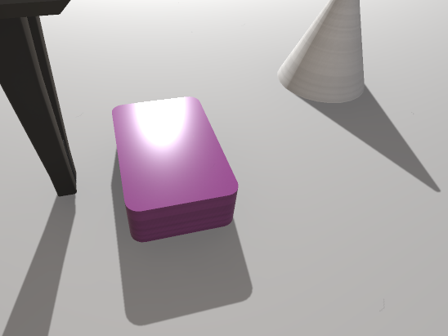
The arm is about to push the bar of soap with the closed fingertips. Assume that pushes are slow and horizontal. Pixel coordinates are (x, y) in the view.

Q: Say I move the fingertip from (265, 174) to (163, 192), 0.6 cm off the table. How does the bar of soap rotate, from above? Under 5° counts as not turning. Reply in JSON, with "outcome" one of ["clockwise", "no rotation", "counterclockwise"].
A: {"outcome": "clockwise"}
